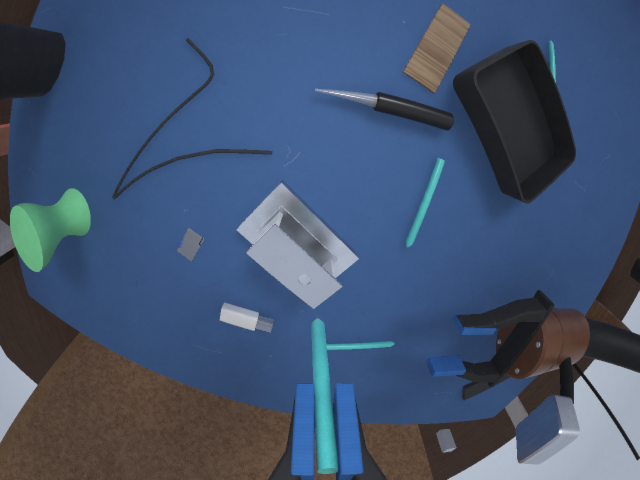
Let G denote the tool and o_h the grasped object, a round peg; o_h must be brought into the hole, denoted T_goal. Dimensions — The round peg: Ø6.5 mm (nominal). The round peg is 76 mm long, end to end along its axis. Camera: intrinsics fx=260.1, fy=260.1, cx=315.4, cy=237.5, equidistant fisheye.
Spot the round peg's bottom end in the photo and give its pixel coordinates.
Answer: [317, 320]
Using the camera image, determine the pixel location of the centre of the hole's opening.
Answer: [304, 279]
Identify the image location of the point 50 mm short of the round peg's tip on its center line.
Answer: [323, 405]
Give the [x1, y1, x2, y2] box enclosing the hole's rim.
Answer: [298, 274, 311, 285]
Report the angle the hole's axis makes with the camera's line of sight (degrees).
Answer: 32°
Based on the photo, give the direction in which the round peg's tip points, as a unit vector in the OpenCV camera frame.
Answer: [-0.04, -0.36, 0.93]
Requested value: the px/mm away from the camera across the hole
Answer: 1.4
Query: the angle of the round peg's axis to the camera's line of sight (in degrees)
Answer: 40°
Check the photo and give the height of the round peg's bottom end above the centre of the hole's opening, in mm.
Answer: 38.4 mm
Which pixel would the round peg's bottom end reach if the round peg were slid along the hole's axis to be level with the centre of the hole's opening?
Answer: [316, 279]
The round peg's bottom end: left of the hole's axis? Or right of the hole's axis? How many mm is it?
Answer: right, 7.2 mm
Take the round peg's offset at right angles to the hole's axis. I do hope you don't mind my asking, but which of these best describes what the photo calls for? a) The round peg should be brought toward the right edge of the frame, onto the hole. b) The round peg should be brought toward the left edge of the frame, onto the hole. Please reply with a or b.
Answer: b
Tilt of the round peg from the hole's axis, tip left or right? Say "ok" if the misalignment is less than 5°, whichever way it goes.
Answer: ok
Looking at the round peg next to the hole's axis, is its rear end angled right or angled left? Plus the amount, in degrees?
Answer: right, 1°
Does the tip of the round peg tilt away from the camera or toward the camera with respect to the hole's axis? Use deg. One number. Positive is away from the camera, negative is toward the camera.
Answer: 1
